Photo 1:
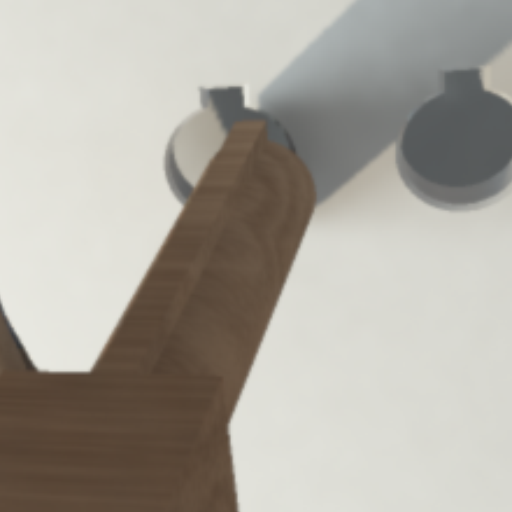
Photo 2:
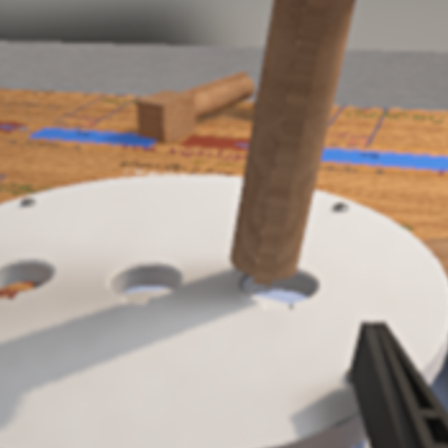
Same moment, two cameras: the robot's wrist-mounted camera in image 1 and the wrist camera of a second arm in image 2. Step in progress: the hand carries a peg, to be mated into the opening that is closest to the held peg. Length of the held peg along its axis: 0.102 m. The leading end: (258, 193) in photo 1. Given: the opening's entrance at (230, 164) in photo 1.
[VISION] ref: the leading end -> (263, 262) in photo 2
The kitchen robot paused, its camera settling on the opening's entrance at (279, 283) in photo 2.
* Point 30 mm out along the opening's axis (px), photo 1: (219, 256)
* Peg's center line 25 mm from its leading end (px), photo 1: (220, 270)
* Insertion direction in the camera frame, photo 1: [0.13, -0.51, 0.85]
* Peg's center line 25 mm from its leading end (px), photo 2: (281, 171)
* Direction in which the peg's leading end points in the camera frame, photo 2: [-0.11, 0.89, 0.44]
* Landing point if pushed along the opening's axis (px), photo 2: (263, 277)
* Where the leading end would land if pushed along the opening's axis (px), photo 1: (259, 180)

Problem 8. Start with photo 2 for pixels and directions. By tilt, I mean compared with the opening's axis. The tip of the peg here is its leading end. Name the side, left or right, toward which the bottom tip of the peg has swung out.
left

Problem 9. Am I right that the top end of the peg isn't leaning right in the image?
No

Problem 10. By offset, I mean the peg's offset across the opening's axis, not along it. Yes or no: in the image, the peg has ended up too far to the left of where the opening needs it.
Yes

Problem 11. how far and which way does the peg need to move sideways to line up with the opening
4.0 mm right

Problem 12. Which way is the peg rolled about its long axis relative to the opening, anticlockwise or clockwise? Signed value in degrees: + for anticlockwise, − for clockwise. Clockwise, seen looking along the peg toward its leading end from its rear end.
2

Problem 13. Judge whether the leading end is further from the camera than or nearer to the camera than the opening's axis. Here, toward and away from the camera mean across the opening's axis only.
Further

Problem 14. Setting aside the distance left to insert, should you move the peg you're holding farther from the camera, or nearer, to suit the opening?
Nearer

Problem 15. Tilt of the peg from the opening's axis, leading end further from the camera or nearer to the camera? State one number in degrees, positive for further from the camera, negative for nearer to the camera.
1

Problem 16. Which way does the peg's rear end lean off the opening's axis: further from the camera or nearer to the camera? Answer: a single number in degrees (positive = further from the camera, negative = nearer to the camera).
-1
